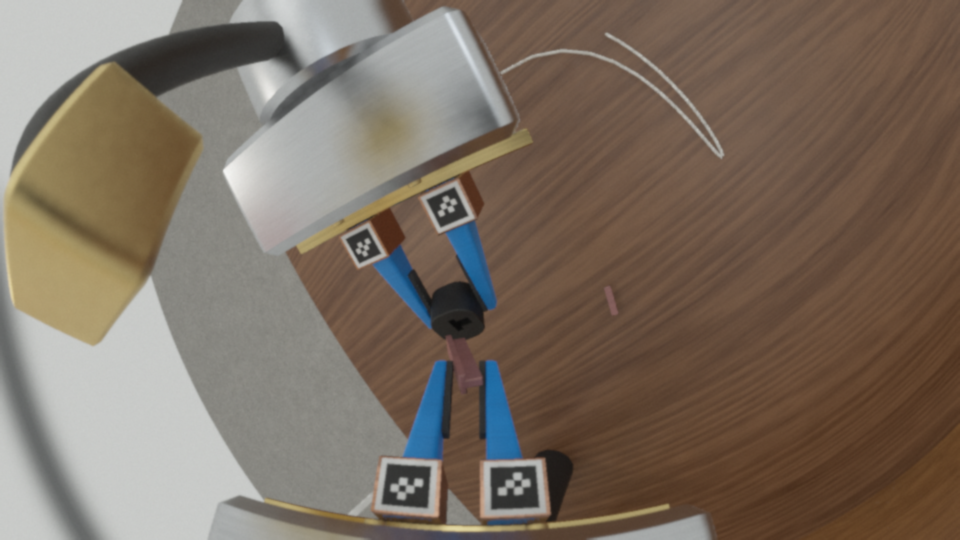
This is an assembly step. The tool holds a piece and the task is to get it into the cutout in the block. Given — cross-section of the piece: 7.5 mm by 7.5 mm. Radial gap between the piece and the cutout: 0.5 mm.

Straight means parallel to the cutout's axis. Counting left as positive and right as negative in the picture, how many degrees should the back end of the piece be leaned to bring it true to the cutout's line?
9°
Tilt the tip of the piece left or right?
Right
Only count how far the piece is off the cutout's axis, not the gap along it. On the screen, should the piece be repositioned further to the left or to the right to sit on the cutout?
It should be repositioned further to the right.
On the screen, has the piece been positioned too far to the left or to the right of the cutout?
It has been positioned too far to the left.
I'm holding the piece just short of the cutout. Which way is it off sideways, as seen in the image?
Left.
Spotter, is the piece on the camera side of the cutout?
No
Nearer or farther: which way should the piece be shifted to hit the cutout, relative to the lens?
Nearer
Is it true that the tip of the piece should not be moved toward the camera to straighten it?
No
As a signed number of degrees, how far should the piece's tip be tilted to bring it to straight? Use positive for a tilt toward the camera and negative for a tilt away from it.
+31°
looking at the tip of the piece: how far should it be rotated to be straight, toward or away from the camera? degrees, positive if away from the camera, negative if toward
-31°
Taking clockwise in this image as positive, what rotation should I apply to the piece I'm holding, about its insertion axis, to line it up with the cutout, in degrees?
-29°
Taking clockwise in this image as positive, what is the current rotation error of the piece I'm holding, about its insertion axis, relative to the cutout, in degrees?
+29°
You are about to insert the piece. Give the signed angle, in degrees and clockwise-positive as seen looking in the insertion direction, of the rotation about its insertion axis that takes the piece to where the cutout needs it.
-29°
